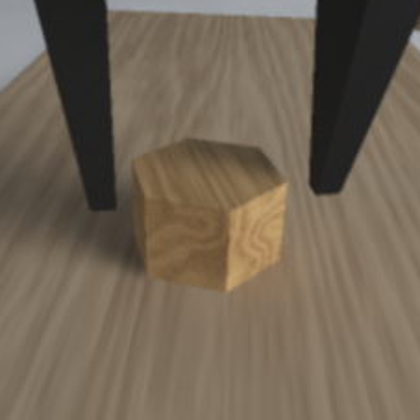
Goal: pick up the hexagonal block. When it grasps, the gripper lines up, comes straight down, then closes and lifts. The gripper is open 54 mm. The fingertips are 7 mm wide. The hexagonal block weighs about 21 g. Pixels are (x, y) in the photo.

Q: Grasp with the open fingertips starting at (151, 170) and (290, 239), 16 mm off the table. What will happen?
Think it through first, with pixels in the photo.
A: Way in: clear.
The fingers overlap it by 10 mm from their tips.
Width at the pads: 38 mm
Once gripped, the pads press on it head-on.
Weight: about 21 g
Center of mass: (205, 209), 2 mm horizontally from the middle of where it's gripped
The pads can hold that.
Answer: It's held firmly, and lifts cleanly.
